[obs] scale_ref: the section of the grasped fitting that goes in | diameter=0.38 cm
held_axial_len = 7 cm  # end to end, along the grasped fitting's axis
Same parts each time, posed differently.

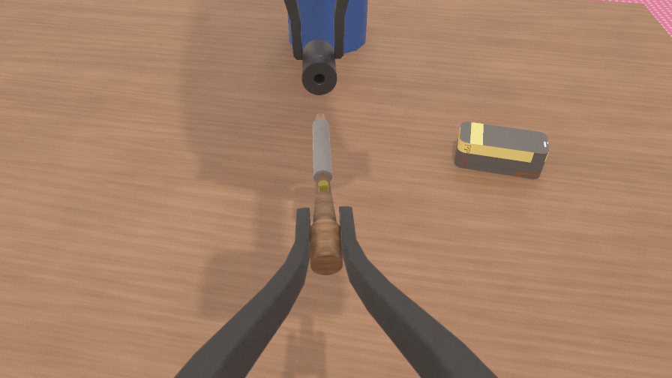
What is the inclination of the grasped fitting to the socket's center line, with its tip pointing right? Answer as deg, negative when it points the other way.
0
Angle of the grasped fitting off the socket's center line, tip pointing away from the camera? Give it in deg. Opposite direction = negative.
-5
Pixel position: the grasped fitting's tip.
(320, 116)
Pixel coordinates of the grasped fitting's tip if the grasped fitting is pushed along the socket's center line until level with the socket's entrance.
(319, 94)
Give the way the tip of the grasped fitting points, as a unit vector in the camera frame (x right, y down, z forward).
[-0.05, -0.69, 0.72]

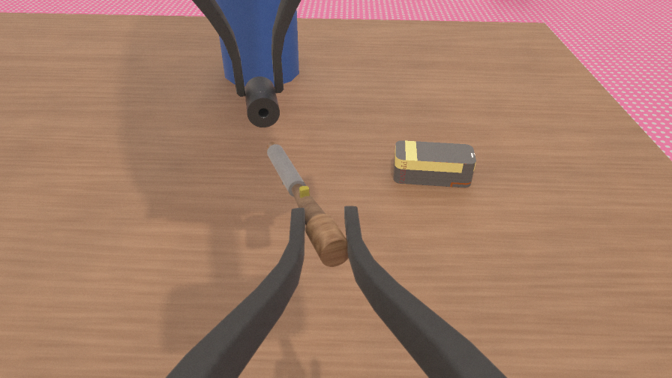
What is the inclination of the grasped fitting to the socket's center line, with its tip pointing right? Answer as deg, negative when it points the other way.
-10
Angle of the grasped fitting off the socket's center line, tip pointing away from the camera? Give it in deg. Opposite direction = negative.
3
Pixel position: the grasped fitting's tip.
(271, 145)
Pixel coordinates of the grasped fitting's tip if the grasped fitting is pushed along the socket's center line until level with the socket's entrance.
(266, 113)
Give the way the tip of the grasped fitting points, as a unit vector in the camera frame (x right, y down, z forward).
[-0.35, -0.49, 0.80]

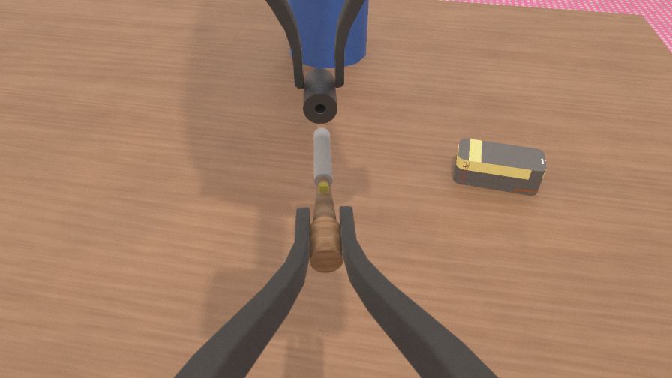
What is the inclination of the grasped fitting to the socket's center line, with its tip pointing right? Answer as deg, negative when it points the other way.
0
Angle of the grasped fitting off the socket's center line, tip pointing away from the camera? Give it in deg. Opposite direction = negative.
0
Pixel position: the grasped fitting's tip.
(321, 127)
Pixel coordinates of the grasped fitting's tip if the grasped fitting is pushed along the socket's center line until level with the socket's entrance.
(320, 108)
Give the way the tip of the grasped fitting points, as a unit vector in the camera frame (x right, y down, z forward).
[-0.04, -0.62, 0.78]

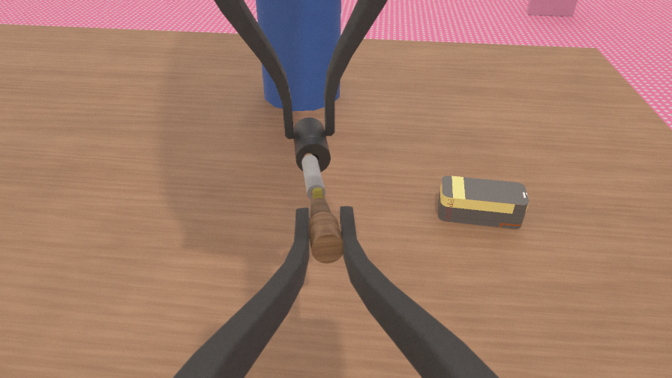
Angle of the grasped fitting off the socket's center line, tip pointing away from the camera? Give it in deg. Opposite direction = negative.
10
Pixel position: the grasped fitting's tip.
(308, 157)
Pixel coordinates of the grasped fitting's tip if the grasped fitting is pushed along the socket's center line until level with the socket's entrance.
(308, 155)
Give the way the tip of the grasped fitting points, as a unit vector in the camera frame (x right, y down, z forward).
[-0.12, -0.41, 0.90]

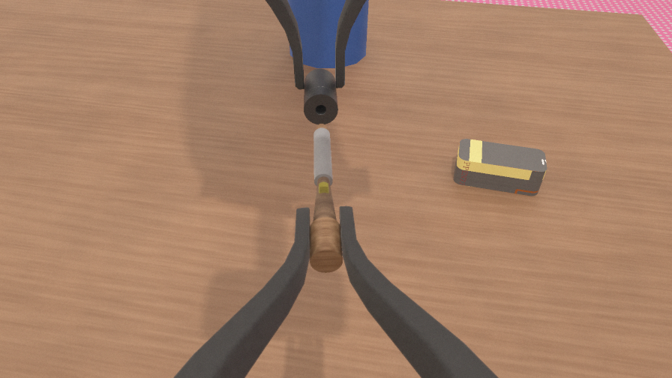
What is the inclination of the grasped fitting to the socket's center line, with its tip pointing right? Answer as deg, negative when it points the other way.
0
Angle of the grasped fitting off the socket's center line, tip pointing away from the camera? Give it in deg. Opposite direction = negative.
0
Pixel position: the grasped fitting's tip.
(321, 127)
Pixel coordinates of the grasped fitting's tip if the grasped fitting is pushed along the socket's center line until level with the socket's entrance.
(320, 109)
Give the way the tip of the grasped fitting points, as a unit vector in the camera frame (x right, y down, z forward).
[-0.04, -0.62, 0.78]

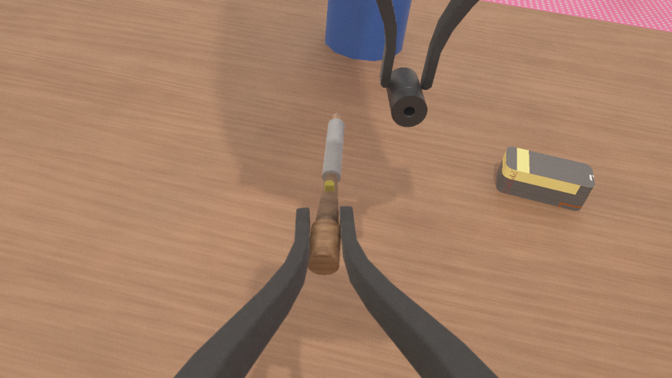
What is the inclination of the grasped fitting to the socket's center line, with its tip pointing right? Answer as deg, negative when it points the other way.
5
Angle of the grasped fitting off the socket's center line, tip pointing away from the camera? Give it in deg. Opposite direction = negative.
-3
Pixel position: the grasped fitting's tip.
(337, 116)
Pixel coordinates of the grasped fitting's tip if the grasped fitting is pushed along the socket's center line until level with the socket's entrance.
(337, 109)
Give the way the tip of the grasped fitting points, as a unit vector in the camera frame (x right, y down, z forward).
[0.06, -0.69, 0.72]

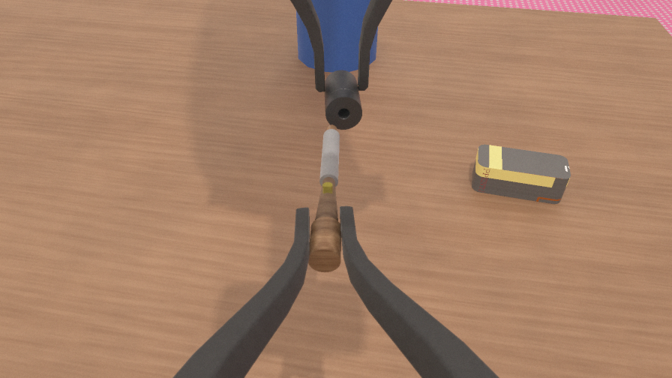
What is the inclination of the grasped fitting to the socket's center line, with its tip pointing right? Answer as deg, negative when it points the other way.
4
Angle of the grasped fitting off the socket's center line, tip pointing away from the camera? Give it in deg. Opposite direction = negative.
0
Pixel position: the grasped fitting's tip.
(331, 128)
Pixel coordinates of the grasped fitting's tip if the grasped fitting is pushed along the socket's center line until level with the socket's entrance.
(331, 127)
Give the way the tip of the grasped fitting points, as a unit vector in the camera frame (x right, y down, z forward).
[0.02, -0.61, 0.79]

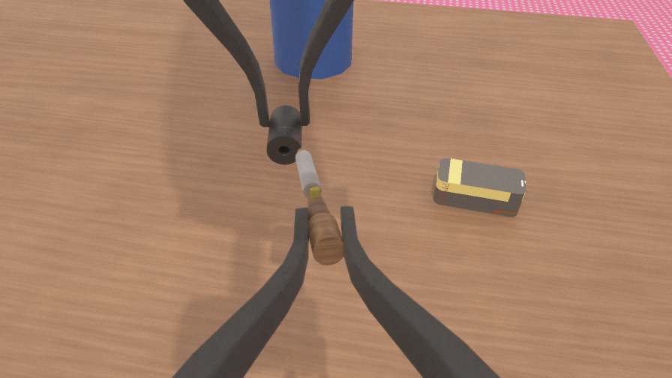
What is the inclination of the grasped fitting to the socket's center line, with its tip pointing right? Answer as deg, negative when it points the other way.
-6
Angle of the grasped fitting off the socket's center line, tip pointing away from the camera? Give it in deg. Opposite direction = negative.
13
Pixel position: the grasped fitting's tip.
(301, 152)
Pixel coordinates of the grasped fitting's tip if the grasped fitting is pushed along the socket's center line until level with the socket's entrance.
(301, 147)
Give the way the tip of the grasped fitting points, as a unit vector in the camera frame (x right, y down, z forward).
[-0.17, -0.45, 0.88]
